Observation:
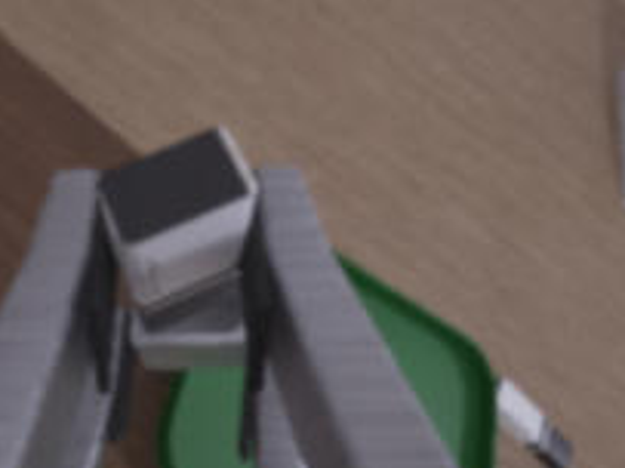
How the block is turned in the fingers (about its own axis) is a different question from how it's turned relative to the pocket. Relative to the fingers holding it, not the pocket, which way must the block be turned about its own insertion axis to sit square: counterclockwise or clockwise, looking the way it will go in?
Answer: Clockwise

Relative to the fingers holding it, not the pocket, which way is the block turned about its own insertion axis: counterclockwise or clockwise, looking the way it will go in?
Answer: Counterclockwise

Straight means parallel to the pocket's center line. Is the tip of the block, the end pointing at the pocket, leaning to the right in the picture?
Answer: No

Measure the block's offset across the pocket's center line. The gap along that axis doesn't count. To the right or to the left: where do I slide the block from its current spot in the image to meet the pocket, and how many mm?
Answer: To the right, 2.4 mm

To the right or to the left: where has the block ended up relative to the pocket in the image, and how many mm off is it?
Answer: To the left, 2.4 mm

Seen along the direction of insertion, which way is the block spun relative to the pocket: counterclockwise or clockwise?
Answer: It's spun counterclockwise.
